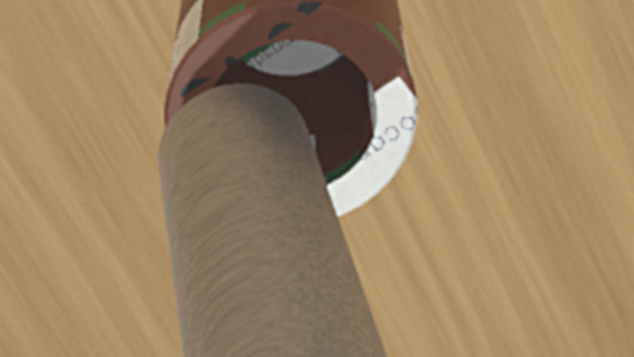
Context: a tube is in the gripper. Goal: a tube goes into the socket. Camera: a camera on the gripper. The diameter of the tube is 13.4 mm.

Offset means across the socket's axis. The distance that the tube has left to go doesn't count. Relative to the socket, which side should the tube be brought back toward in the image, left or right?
Right
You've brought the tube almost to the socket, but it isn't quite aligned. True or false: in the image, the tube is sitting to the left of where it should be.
True
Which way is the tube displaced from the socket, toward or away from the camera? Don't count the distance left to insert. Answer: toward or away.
away
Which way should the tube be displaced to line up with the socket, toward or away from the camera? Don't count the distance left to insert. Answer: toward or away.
toward
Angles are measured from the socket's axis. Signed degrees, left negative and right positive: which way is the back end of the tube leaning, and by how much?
+8°
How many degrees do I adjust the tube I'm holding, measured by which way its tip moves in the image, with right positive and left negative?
8°
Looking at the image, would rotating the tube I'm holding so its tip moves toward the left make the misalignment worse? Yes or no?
Yes
